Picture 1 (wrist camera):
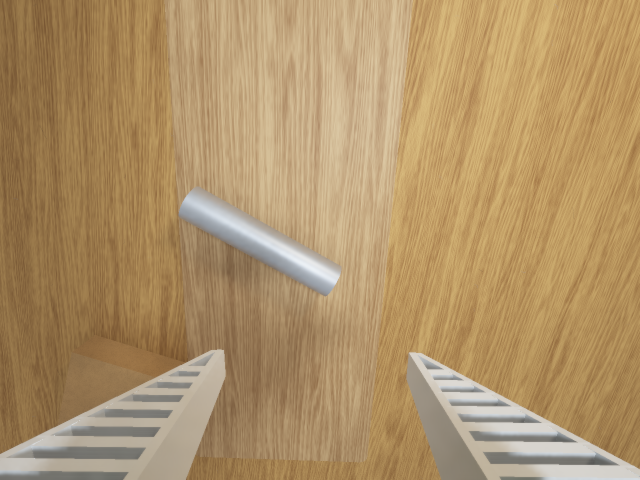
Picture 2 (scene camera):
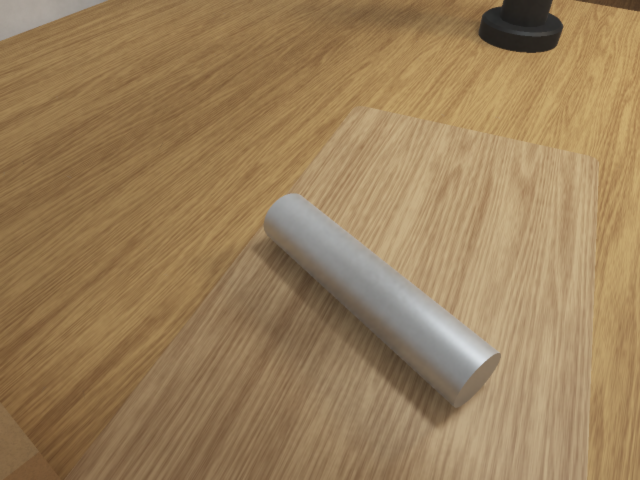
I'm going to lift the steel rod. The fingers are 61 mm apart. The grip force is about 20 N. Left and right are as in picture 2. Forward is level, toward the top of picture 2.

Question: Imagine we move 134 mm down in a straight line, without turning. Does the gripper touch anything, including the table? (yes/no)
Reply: no
